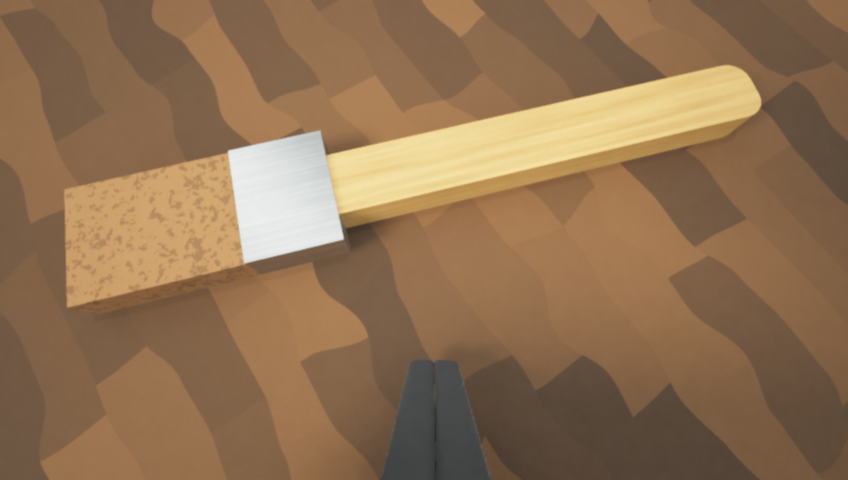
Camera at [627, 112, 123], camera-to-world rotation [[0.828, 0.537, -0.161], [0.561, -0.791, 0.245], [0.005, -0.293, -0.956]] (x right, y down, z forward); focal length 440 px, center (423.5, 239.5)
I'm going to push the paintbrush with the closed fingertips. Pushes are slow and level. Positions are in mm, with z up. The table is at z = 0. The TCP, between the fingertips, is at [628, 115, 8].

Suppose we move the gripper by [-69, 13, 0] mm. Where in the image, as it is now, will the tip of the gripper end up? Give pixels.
[257, 183]

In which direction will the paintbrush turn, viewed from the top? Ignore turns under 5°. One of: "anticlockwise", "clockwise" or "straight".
clockwise

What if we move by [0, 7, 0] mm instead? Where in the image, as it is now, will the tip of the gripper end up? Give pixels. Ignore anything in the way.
[449, 342]
